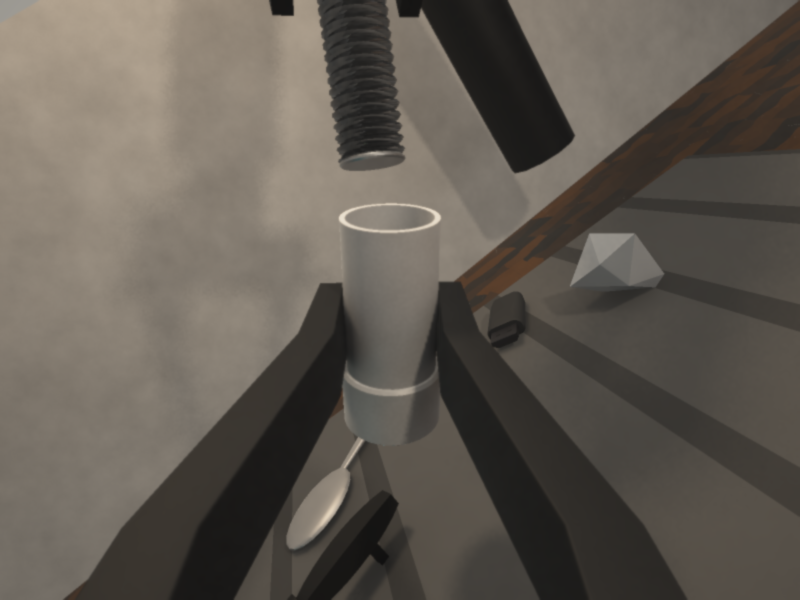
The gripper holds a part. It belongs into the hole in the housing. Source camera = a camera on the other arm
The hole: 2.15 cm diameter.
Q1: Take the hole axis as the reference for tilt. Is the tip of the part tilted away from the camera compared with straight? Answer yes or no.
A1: no

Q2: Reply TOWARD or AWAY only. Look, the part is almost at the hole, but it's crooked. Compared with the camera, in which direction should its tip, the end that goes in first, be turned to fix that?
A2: AWAY

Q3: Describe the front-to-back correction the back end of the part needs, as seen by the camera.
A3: Leaning toward the camera

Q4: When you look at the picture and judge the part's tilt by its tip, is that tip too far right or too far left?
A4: The tip is too far right.

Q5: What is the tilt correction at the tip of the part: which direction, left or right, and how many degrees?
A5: Left, 6°

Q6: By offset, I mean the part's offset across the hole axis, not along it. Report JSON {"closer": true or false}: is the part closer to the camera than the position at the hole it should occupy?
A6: {"closer": false}

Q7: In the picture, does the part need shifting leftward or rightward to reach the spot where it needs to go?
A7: It needs shifting rightward.

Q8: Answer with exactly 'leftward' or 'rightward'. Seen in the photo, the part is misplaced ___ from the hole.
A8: leftward

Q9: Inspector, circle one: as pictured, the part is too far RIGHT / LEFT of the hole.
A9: Left
